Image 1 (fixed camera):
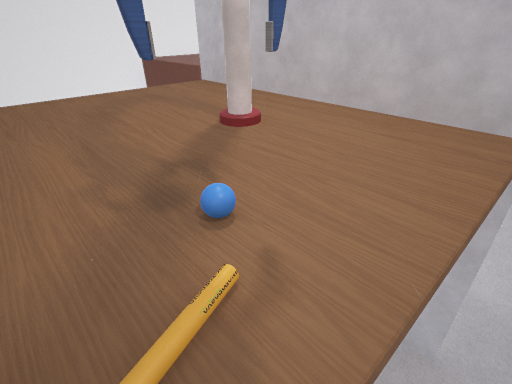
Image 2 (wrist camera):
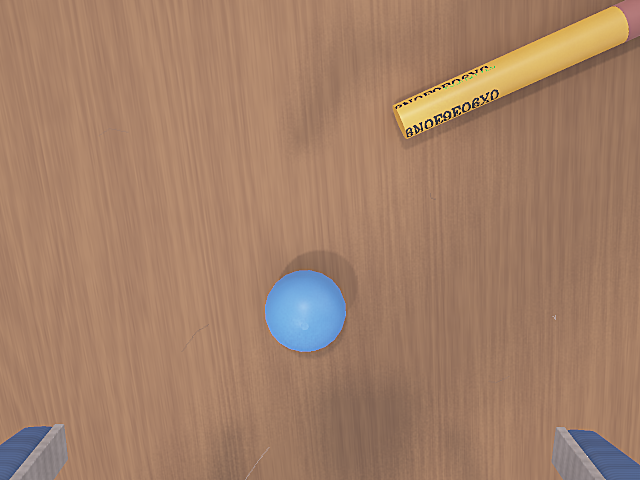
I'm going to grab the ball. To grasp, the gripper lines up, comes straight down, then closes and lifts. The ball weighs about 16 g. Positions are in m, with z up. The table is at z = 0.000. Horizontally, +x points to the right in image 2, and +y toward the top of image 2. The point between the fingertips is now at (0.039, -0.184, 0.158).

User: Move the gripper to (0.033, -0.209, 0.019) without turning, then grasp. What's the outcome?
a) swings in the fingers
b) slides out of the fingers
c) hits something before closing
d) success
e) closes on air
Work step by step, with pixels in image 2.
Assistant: Open fingertips: (193, 308) and (405, 310)
Their height above the table: 0.019 m
Way in: clear.
The fingers overlap it by 0.018 m from their tips.
Width at the pads: 0.037 m
Once gripped, the pads press on it about 5° from head-on.
Weight: about 16 g
Center of mass: (305, 310), 0.001 m horizontally from the middle of where it's gripped
The pads can hold that.
Answer: d

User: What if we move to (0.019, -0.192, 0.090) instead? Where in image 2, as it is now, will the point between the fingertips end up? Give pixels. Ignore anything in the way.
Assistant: (252, 340)
